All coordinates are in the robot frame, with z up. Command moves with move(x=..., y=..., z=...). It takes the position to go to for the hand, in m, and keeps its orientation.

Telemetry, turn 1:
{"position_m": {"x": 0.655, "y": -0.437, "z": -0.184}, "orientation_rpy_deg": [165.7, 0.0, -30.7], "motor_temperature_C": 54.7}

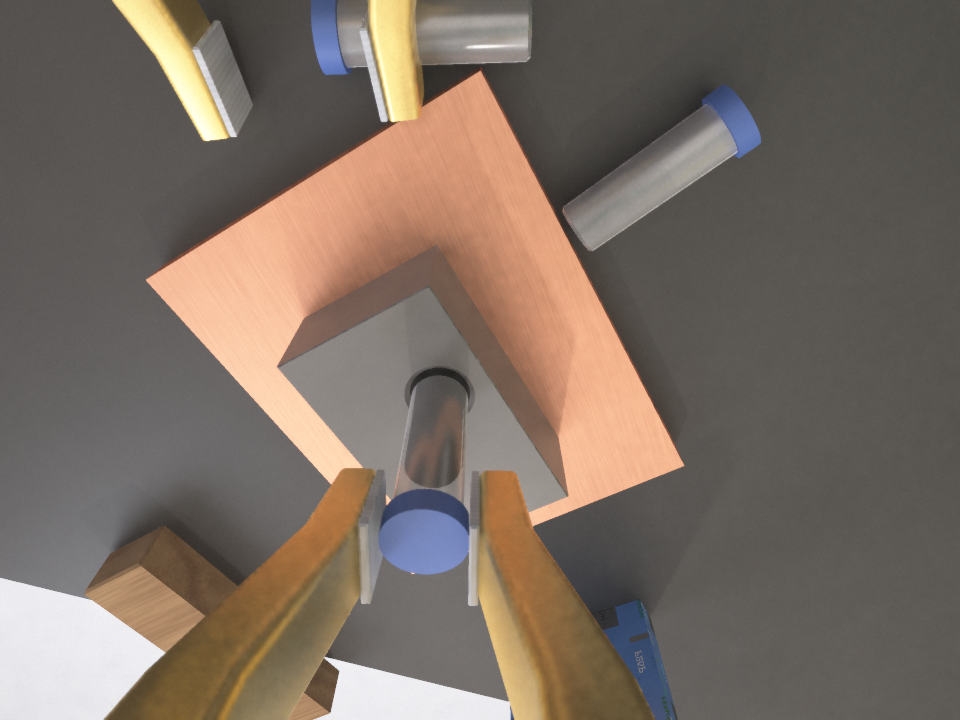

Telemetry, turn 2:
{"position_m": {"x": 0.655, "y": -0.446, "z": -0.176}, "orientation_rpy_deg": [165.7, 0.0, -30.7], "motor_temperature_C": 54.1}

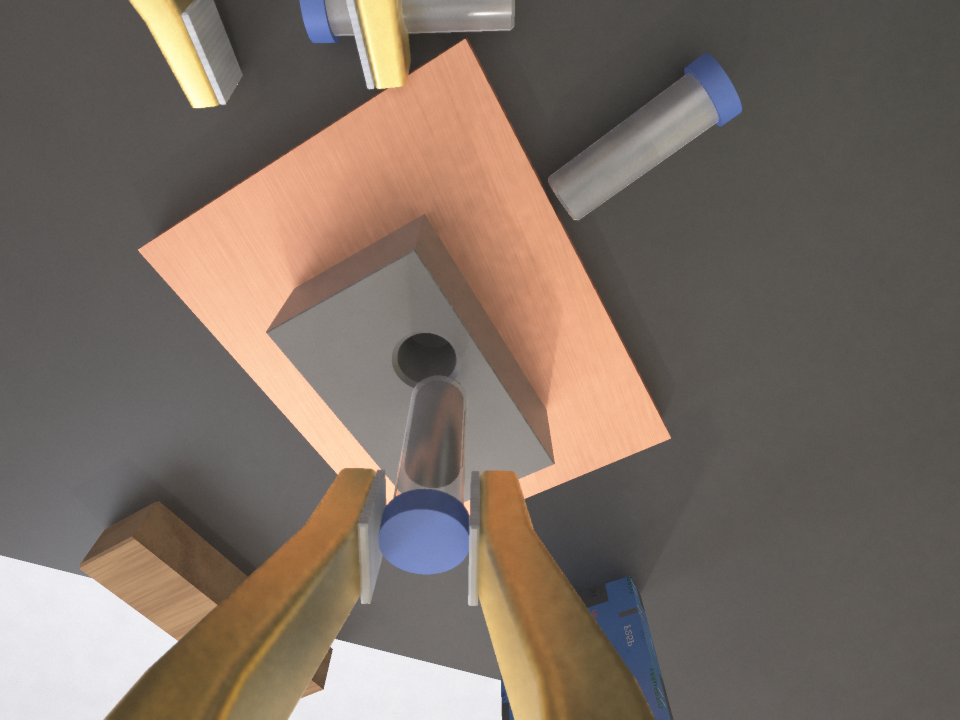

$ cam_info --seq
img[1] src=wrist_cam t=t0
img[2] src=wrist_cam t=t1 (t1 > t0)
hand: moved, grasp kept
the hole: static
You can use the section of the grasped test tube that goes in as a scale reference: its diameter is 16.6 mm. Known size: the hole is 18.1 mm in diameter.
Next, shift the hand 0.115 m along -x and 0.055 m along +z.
move(x=0.540, y=-0.446, z=-0.121)
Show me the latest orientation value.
[165.7, 0.0, -30.7]
